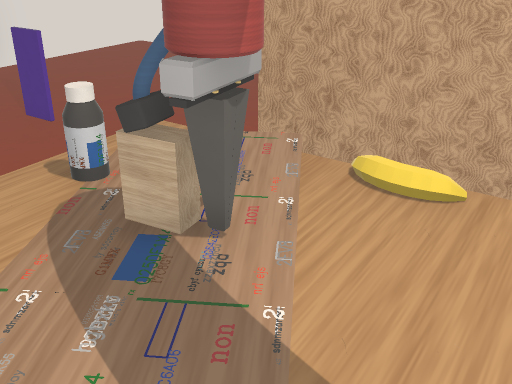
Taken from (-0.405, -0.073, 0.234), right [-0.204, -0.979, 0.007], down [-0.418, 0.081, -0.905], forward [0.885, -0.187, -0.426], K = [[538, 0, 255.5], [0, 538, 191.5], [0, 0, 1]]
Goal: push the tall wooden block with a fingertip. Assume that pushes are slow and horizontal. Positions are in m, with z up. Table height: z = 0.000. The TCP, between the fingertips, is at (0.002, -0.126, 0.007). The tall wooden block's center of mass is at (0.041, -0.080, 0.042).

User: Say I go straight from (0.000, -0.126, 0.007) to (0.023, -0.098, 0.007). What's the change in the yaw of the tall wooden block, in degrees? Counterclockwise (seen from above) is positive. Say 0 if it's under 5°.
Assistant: 0
